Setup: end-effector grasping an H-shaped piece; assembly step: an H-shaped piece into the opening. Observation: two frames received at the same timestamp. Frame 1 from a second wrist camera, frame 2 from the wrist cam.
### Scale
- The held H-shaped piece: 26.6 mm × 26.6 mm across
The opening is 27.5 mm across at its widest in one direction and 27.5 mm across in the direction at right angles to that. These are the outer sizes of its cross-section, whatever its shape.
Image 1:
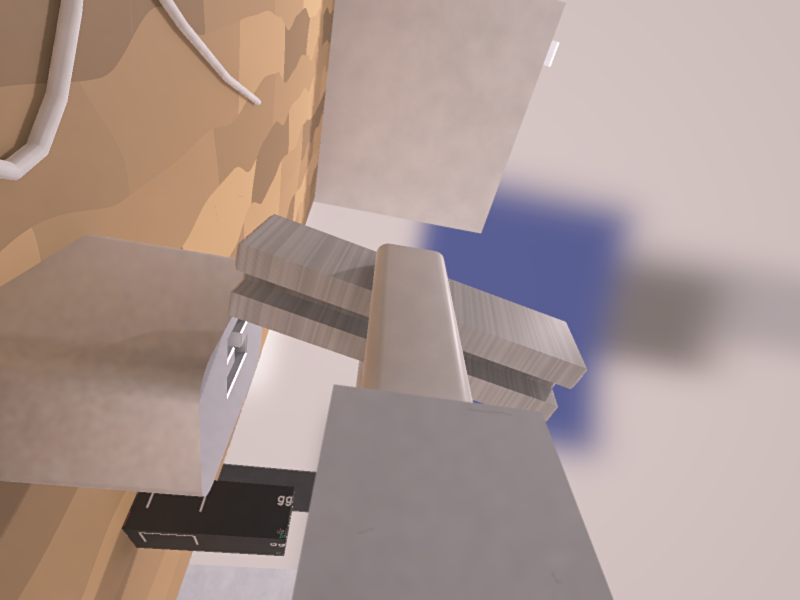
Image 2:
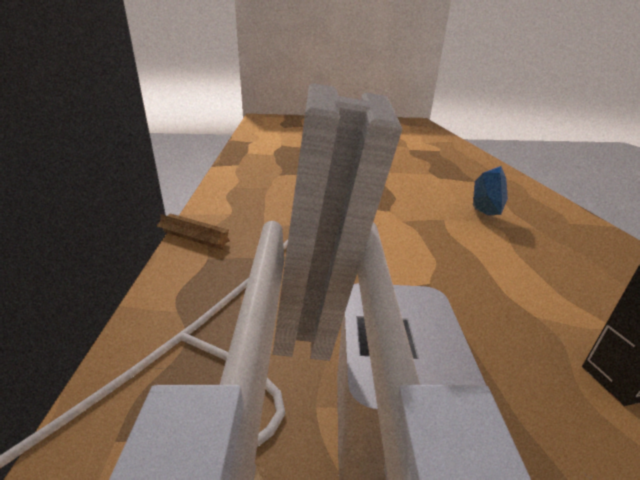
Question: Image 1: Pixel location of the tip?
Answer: [248, 261]
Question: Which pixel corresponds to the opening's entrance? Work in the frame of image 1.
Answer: [238, 347]
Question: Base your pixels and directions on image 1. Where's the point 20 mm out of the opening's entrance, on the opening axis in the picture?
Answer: [289, 353]
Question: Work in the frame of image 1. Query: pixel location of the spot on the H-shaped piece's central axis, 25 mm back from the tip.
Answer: [320, 287]
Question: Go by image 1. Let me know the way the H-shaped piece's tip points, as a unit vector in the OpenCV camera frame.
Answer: [-0.94, -0.34, -0.09]
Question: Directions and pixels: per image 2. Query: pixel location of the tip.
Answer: [302, 335]
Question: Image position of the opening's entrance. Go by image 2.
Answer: [385, 335]
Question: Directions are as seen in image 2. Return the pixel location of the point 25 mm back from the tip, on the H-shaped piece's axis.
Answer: [309, 301]
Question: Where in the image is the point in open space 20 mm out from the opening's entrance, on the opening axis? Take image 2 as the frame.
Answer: [390, 305]
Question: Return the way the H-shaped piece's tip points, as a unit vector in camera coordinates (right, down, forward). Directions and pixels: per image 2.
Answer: [-0.16, 0.78, 0.61]
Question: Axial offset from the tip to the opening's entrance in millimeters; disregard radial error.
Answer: 4.6 mm
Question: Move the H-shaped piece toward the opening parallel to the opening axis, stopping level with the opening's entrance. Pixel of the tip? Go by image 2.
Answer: [302, 342]
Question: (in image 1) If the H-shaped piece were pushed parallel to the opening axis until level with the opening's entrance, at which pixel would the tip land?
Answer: [234, 259]
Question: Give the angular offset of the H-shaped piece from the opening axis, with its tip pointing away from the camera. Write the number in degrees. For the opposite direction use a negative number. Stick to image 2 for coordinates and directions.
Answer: 7.9
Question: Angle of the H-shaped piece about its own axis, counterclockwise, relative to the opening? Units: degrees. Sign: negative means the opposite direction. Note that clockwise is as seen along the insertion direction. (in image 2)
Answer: 2.0
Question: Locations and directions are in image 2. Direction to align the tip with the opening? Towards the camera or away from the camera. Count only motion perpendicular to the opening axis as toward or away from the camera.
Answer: Away
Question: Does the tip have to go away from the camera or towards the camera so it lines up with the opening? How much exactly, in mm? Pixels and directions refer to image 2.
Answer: 11.3 mm away
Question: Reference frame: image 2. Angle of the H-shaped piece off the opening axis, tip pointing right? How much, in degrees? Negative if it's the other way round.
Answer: -8.4
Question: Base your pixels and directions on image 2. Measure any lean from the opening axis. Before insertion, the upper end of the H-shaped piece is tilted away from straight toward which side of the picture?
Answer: Right
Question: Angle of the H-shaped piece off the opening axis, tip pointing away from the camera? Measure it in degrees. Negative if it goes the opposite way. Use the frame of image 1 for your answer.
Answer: 2.9
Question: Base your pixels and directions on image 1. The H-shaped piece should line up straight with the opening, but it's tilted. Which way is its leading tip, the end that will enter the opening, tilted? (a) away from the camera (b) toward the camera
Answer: a
